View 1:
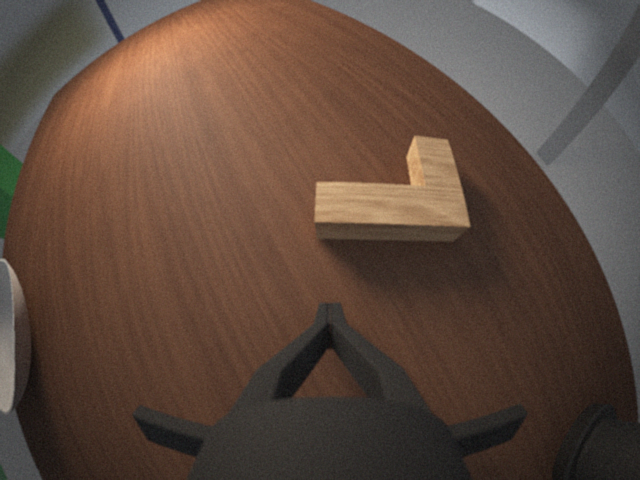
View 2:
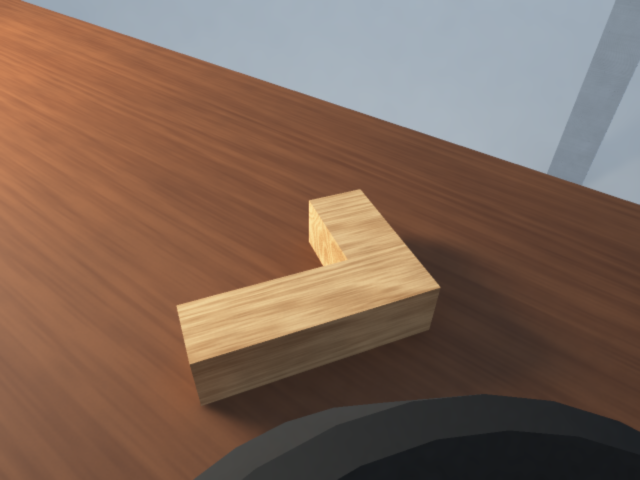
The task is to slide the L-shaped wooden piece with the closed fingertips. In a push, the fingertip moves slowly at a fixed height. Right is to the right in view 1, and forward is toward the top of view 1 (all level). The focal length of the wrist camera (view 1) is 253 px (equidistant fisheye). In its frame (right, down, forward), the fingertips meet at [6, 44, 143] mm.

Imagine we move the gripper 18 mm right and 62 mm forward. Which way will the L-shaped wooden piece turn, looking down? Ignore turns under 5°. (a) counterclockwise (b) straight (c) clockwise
c

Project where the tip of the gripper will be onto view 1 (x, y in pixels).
[356, 218]

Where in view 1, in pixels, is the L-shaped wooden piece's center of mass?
[406, 198]

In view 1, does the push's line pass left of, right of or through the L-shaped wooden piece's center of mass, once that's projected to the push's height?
Left of it

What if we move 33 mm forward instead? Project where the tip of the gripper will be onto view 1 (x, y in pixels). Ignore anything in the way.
[329, 261]

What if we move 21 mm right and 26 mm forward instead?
[364, 272]

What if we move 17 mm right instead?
[358, 314]
